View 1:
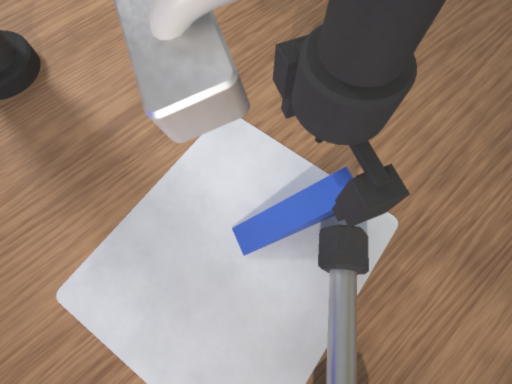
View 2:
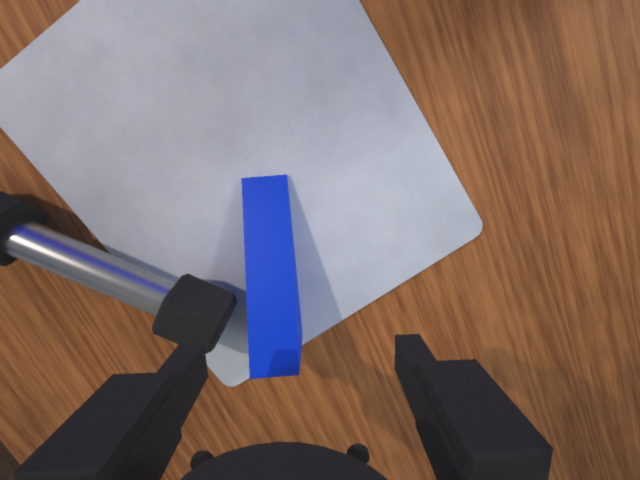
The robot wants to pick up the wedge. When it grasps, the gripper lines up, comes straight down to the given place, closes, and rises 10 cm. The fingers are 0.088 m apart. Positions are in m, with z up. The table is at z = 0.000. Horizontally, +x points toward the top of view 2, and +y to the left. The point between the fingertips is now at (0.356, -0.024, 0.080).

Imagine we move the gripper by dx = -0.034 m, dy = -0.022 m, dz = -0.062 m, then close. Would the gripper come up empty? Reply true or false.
true

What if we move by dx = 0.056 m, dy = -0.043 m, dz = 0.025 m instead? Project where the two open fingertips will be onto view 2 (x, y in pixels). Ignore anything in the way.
(291, 257) and (541, 248)

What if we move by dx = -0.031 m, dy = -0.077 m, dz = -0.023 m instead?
(361, 381) and (514, 374)

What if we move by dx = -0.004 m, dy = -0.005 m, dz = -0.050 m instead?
(243, 316) and (380, 310)

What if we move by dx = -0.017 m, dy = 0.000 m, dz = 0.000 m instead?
(210, 389) and (392, 381)
